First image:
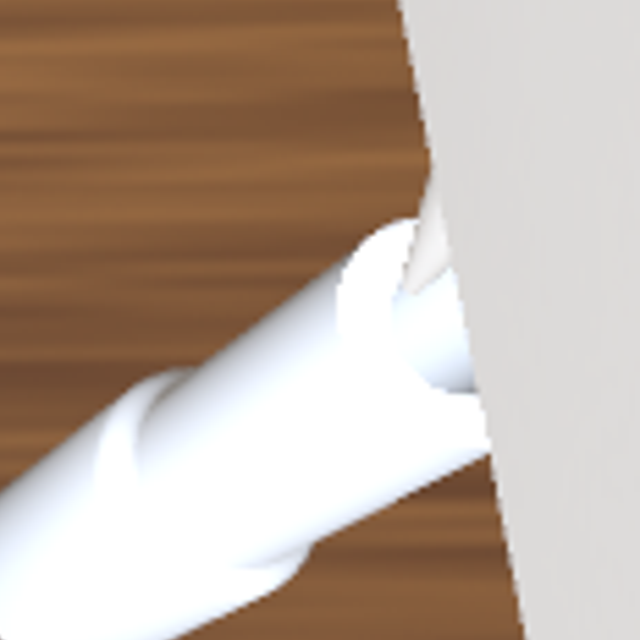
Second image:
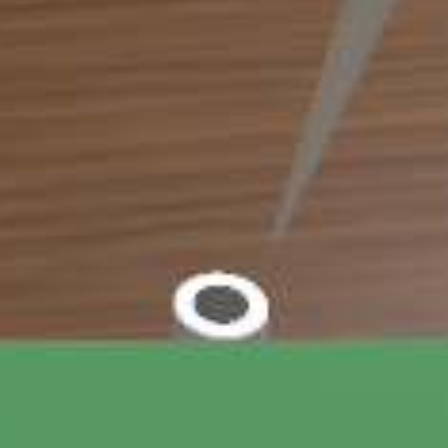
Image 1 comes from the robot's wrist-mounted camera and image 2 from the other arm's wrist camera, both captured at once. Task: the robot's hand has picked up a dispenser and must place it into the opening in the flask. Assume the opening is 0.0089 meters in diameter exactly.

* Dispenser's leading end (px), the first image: (412, 282)
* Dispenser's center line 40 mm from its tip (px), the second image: (357, 31)
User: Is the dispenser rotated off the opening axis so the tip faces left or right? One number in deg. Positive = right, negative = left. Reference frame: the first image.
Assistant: 12
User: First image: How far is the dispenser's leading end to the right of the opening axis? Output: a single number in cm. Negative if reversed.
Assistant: -0.8
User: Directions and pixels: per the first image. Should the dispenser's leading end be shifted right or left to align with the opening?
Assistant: Right
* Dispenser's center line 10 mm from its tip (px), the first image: (434, 246)
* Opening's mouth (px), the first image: (454, 328)
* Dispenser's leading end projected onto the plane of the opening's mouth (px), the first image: (343, 329)
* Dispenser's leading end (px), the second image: (275, 237)
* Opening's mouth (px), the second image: (220, 304)
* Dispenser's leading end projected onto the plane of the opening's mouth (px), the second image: (267, 300)
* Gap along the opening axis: 1.4 cm
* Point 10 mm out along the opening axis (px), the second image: (225, 259)
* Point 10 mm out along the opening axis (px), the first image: (508, 295)
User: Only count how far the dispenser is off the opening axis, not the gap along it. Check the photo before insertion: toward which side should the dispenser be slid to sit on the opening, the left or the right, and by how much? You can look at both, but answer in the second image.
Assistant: The left, 7 mm
